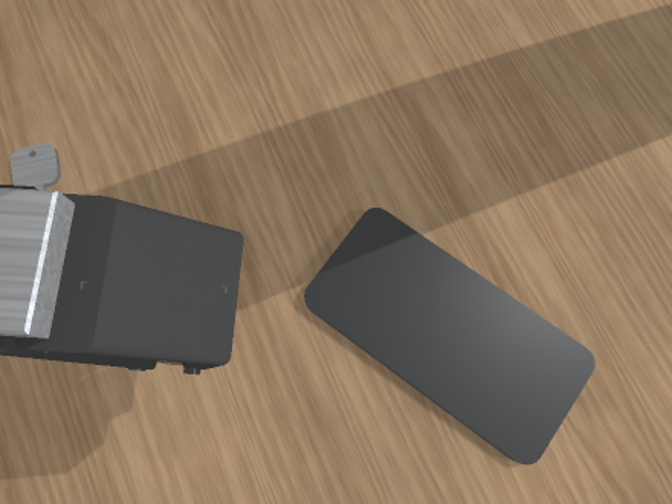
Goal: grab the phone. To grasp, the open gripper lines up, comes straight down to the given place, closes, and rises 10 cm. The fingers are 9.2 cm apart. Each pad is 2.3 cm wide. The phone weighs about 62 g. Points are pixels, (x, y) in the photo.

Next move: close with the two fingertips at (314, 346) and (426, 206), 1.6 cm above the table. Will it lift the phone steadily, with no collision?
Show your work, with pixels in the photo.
Way in: clear.
Between the pads: nothing. They close 0.8 cm short of it.
Answer: No
